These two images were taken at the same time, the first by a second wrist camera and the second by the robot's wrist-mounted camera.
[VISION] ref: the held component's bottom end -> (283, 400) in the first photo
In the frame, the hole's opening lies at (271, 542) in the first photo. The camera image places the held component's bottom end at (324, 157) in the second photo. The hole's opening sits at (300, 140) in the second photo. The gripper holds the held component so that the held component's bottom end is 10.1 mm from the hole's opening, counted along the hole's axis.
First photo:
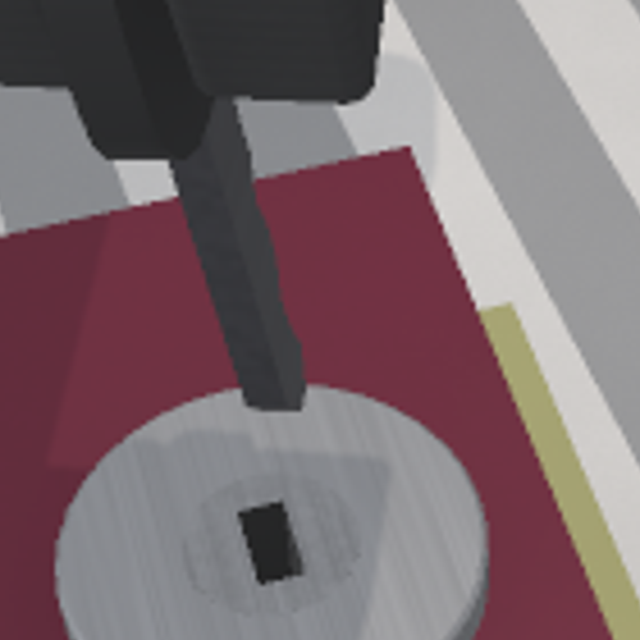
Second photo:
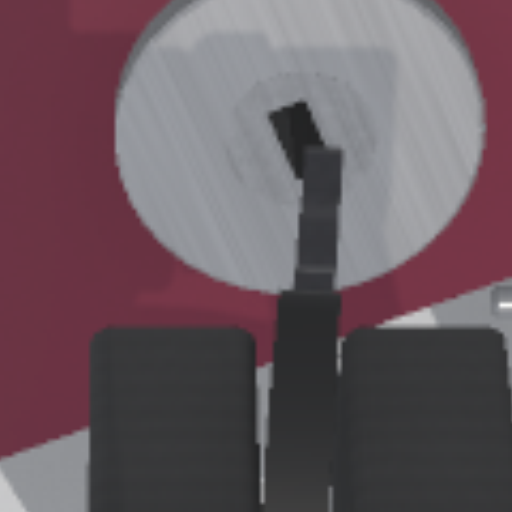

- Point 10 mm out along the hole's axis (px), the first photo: (258, 447)
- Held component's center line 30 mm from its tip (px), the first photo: (181, 58)
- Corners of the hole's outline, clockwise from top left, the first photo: (236, 512), (283, 500), (306, 574), (258, 586)
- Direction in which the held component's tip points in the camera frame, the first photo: [0.15, 0.63, 0.76]
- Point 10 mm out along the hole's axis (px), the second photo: (308, 203)
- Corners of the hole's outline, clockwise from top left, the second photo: (266, 113), (304, 98), (334, 166), (296, 180)
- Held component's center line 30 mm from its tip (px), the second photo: (306, 398)
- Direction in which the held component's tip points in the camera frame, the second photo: [0.08, -0.55, 0.83]
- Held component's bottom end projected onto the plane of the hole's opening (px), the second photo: (315, 94)
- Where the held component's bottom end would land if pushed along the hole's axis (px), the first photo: (295, 497)
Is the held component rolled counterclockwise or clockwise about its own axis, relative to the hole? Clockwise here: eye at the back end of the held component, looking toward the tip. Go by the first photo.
Clockwise
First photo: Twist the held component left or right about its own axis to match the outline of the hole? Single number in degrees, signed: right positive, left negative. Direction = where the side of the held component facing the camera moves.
23
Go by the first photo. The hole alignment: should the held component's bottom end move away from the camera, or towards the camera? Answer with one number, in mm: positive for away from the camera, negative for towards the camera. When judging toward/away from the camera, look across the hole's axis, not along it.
-3.6
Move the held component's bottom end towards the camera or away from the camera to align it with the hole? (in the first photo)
Towards
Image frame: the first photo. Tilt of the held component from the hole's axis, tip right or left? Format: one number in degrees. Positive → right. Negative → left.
6
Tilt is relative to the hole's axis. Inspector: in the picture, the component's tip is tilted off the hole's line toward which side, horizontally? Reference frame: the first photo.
Right
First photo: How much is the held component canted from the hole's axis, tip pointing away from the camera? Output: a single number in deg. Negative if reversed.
0
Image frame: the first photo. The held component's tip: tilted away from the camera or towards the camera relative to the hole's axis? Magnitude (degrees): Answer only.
0°
